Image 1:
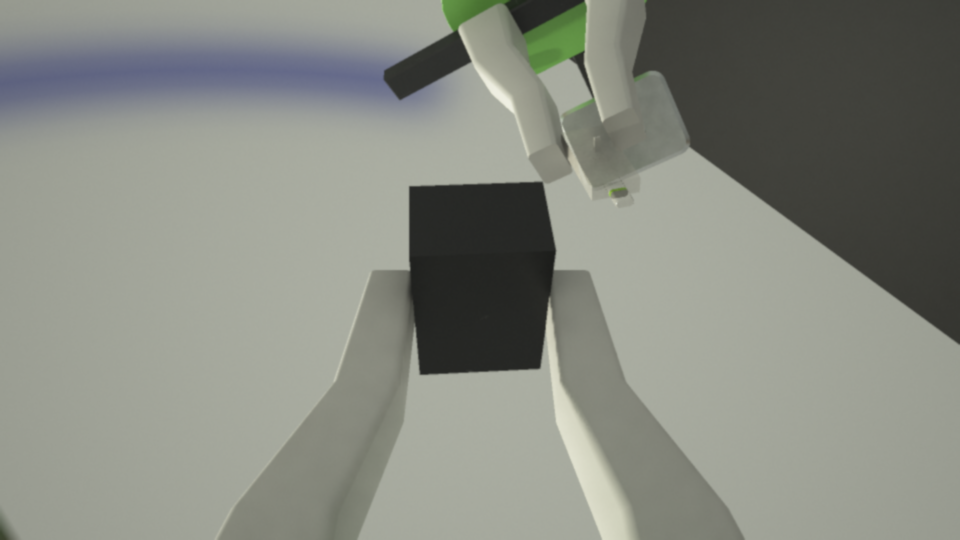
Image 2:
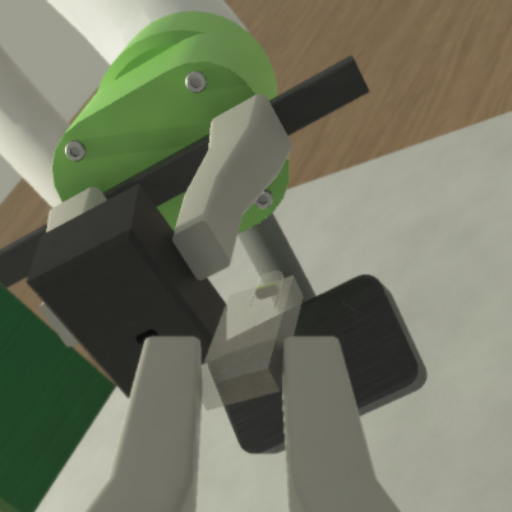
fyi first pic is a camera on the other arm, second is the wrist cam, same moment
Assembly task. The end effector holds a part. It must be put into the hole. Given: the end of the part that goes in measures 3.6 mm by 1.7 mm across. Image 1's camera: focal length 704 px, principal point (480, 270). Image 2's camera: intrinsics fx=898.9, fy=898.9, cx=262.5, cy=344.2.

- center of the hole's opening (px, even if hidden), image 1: (481, 228)
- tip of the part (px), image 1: (625, 203)
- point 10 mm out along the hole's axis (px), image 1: (477, 189)
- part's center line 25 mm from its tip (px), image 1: (585, 141)
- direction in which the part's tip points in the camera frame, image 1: [0.19, 0.62, -0.76]
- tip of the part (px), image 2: (271, 277)
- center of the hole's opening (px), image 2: (147, 336)
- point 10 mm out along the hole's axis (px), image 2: (142, 374)
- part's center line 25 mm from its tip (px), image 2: (240, 377)
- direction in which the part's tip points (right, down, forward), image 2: [0.16, -0.55, 0.82]
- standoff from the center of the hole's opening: 14 mm
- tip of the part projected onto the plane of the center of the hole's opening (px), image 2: (269, 226)
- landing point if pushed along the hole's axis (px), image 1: (641, 257)
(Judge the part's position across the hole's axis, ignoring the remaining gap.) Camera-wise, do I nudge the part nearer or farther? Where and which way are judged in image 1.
nearer
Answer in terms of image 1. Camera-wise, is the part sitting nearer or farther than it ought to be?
farther
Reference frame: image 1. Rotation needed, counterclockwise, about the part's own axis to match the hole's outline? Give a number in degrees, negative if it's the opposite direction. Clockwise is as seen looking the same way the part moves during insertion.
5
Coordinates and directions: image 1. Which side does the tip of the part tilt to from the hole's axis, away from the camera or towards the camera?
towards
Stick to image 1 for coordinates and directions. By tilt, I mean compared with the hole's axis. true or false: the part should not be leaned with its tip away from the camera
false
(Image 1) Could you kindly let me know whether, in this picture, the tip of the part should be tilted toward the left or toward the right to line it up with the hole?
The tip should be tilted toward the left.
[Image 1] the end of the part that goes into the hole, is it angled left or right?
right
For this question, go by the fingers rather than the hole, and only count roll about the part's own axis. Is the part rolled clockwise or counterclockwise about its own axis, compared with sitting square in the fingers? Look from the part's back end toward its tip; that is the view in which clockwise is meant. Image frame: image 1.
counterclockwise
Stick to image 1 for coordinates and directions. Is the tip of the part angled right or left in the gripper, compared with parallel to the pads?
right
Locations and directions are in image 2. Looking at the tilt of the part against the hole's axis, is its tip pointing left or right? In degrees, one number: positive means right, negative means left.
11
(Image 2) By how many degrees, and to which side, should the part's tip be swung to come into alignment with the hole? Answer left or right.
11 degrees, left
